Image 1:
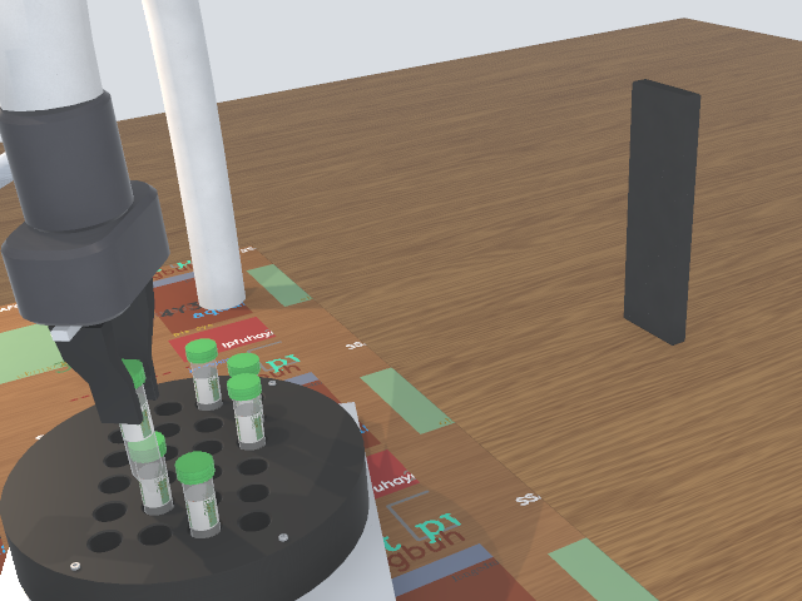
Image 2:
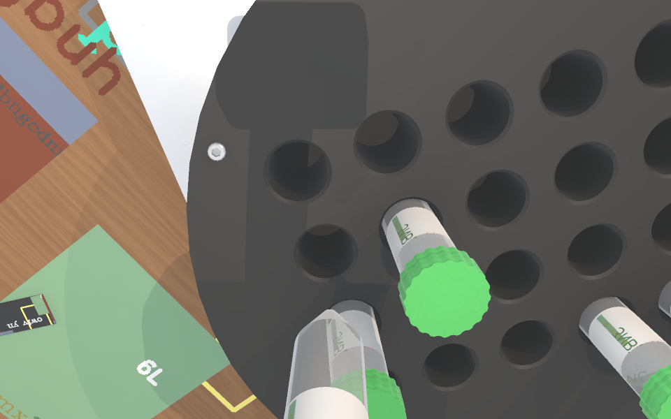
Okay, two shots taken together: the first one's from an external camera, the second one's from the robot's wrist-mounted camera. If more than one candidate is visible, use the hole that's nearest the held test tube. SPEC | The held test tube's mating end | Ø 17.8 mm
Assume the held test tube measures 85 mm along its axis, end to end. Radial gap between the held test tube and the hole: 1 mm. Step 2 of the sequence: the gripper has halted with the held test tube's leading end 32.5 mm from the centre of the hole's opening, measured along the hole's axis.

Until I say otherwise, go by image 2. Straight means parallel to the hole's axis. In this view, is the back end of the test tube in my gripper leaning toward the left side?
Yes

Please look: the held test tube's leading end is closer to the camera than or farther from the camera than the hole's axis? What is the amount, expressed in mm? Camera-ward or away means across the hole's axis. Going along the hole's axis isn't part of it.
4.0 mm farther

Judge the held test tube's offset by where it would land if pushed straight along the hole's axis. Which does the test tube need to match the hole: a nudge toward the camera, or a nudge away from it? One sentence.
It needs a nudge toward the camera.

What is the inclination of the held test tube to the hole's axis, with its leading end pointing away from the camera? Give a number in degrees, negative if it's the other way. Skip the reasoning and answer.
1

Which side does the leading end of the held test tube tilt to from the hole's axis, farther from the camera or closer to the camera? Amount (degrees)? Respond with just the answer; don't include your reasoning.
1 deg farther

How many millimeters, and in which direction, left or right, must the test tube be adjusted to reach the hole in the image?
0.7 mm, right

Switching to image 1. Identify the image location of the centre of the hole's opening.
x=155, y=533

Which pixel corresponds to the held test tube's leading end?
x=152, y=490

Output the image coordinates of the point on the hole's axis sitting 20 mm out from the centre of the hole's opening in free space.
x=150, y=506

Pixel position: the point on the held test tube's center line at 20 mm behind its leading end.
x=146, y=463

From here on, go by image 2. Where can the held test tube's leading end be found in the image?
x=330, y=316

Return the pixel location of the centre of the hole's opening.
x=326, y=253

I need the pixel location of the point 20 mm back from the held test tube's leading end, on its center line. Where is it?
x=328, y=358

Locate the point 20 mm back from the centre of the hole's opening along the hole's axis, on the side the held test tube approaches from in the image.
x=328, y=282

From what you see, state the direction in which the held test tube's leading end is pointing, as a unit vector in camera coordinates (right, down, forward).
[0.01, -0.34, 0.94]

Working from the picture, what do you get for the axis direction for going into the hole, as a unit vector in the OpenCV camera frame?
[-0.06, -0.35, 0.93]

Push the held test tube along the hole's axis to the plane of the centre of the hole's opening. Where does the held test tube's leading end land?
x=325, y=264

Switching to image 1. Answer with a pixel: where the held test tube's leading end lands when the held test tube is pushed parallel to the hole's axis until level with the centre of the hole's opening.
x=161, y=534

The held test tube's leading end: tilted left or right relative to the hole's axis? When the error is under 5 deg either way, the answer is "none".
none

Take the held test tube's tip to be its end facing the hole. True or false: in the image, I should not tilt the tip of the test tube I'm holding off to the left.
False

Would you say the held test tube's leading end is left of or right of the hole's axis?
Right

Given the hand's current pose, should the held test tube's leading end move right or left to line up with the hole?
Left
